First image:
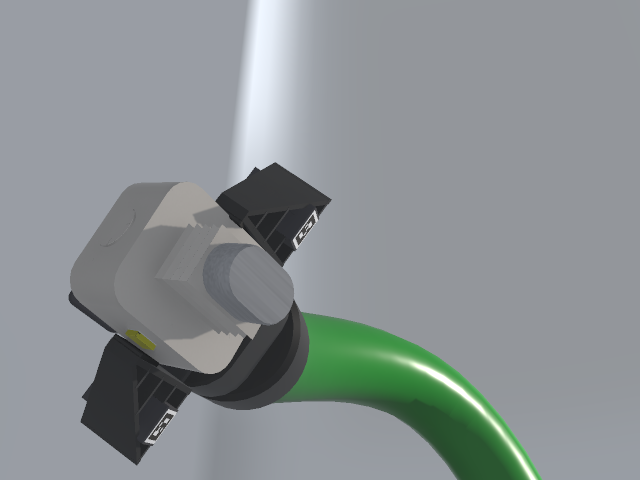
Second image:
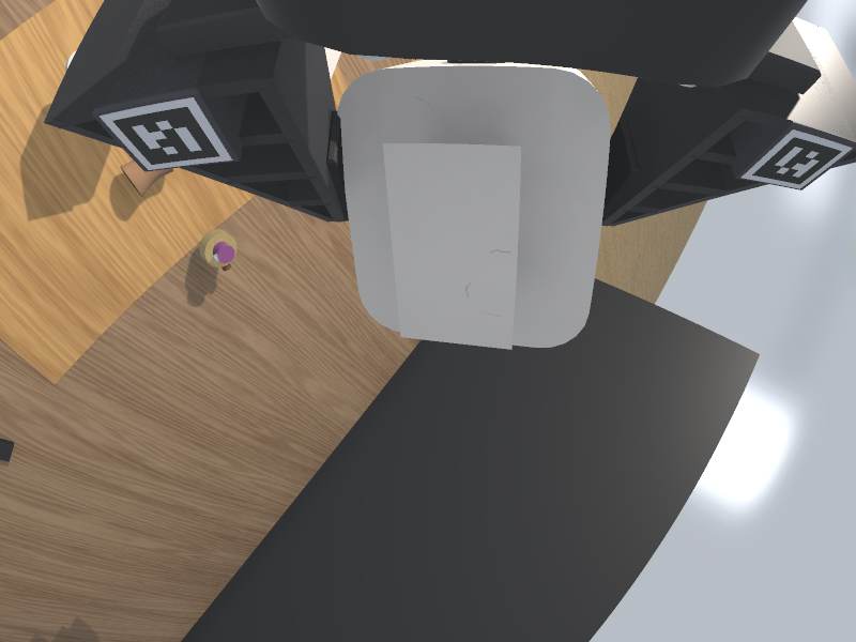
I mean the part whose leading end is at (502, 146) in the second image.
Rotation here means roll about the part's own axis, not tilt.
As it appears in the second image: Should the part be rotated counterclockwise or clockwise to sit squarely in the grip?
Clockwise

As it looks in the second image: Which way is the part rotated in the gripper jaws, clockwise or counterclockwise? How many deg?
Counterclockwise, 3 deg

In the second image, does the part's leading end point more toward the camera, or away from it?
Away
